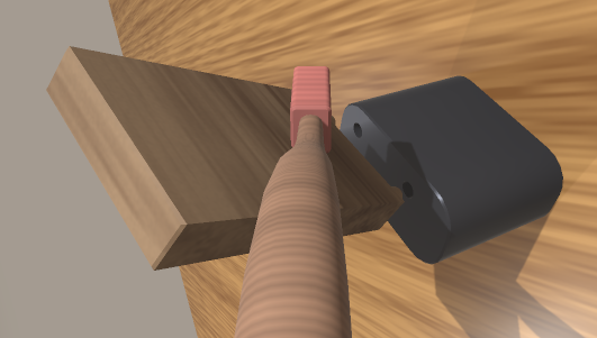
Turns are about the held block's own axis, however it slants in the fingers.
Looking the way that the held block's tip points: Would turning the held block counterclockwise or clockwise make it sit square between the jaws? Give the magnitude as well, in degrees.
24° counterclockwise
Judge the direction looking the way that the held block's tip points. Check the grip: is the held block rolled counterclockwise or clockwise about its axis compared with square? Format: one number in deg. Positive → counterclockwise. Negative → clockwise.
-24
